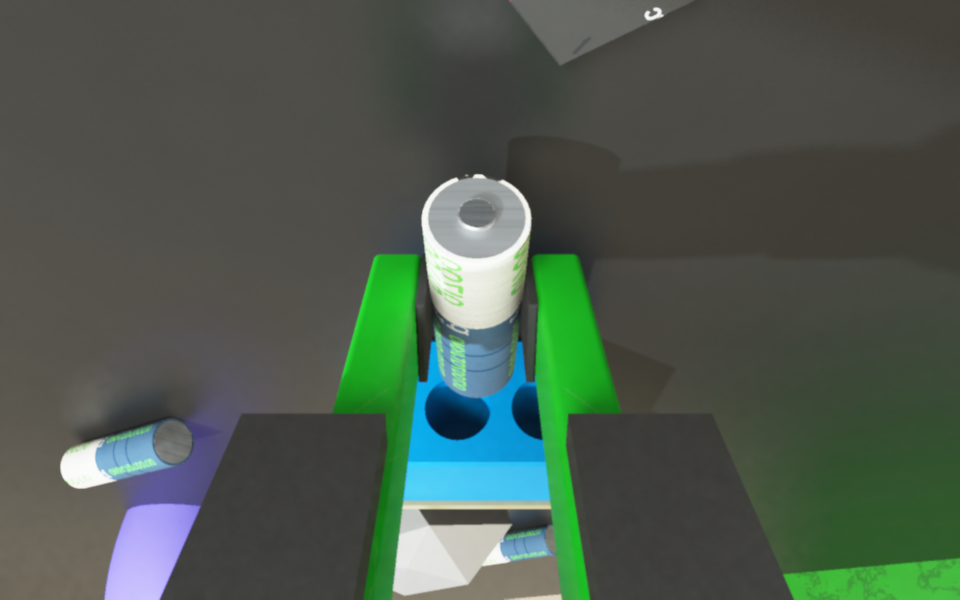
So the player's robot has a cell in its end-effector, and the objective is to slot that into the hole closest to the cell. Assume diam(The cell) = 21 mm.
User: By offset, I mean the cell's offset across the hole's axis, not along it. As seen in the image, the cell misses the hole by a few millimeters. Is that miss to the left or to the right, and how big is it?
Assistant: To the right, 6.1 mm
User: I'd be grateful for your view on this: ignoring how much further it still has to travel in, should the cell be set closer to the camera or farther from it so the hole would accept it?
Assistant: farther
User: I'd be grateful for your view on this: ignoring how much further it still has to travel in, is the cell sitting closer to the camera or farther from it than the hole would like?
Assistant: closer
